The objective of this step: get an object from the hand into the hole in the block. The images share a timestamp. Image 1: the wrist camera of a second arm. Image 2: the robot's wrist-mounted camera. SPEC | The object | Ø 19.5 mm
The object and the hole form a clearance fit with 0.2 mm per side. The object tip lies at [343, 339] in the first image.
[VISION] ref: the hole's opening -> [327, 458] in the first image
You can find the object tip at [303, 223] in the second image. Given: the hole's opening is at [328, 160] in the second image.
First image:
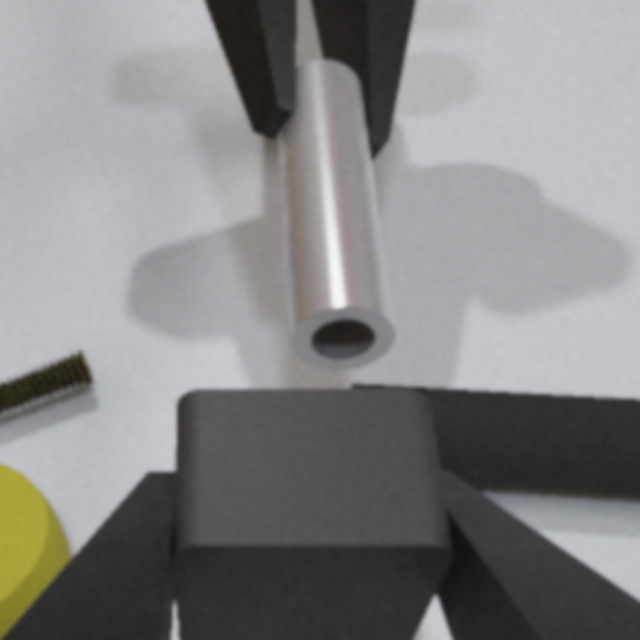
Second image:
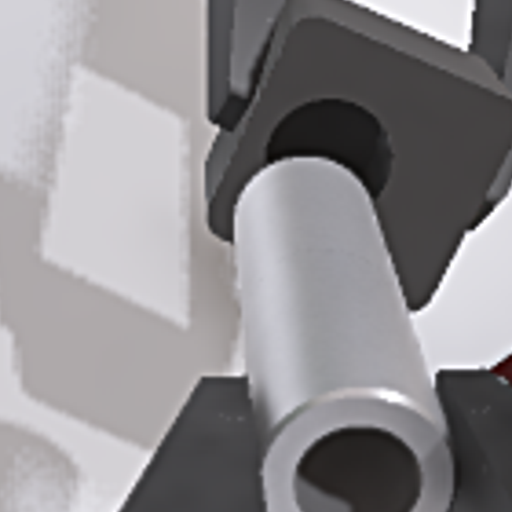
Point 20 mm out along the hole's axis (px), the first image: [320, 364]
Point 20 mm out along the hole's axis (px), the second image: [340, 202]
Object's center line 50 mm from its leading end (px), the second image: [336, 379]
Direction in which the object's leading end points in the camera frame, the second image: [-0.02, -0.36, 0.93]
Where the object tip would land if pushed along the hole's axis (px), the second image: [291, 163]
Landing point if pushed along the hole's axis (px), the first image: [355, 466]
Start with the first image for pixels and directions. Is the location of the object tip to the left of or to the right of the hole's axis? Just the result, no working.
Right
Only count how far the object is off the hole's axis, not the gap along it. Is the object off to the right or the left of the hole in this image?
The right
